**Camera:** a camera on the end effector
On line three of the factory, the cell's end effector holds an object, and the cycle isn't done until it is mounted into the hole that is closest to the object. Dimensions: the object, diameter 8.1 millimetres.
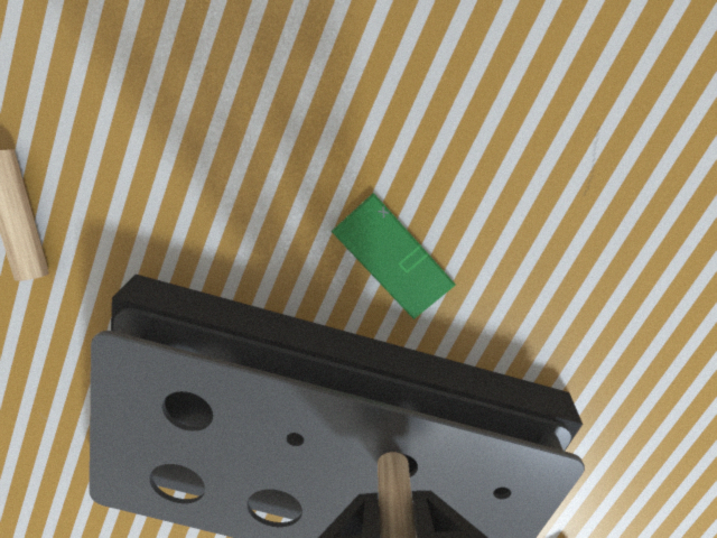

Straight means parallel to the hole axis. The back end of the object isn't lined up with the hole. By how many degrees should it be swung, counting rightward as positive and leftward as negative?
-3°
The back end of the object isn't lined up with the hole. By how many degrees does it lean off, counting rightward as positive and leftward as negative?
+3°
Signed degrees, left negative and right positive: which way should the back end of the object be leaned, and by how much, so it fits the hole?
-3°
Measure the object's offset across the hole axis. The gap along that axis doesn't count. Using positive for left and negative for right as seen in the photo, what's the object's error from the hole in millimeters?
+1.9 mm
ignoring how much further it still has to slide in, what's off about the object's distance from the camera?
it's too close
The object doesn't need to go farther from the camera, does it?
Yes, it does.
